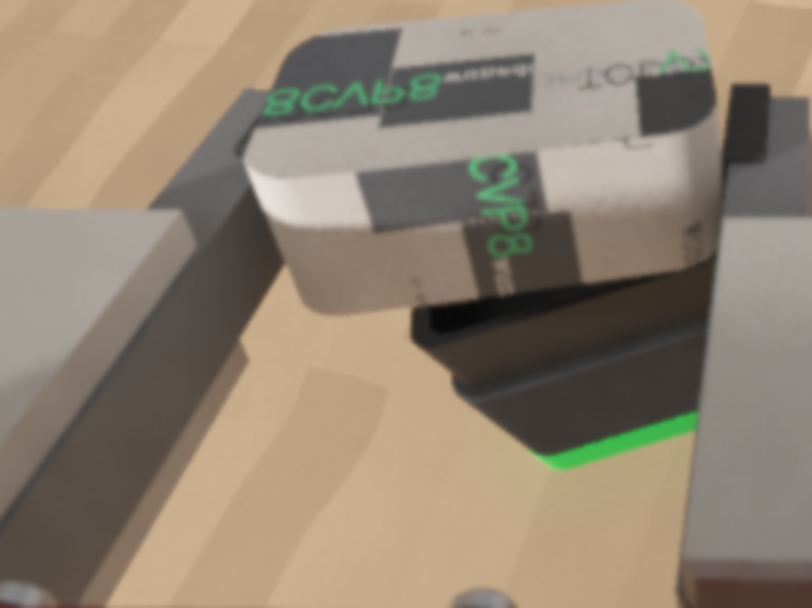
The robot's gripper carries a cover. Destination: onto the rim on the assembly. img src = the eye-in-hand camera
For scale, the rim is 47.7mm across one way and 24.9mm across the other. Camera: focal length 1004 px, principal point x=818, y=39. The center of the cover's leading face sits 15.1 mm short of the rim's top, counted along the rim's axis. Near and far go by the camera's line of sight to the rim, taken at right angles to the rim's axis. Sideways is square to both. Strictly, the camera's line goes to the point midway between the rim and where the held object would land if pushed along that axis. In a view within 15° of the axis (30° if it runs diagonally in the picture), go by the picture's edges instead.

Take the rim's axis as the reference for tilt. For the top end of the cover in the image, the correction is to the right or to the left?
left
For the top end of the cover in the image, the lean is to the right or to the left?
right
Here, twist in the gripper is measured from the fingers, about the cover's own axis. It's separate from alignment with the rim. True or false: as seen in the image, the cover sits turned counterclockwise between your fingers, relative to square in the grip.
True
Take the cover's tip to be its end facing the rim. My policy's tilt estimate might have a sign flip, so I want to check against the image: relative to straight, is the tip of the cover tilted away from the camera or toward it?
The tip is tilted toward the camera.
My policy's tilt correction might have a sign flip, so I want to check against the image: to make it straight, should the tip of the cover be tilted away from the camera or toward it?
The tip should be tilted away from the camera.
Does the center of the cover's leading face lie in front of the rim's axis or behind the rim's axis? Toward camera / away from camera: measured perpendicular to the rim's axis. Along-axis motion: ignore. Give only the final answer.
in front
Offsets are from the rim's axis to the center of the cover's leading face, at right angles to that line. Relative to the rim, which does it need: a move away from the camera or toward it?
away
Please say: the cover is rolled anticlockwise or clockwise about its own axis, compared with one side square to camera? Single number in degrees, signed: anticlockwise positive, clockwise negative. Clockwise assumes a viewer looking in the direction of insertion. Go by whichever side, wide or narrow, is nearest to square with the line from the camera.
-10
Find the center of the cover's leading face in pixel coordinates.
x=522, y=209
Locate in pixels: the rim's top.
x=560, y=234
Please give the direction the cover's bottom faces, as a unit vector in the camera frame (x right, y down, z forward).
[-0.01, 0.83, 0.55]
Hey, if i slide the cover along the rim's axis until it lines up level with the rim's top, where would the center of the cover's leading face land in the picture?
x=564, y=258
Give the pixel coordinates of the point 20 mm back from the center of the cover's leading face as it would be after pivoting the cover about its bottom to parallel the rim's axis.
x=455, y=129
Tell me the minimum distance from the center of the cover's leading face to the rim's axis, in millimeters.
4 mm
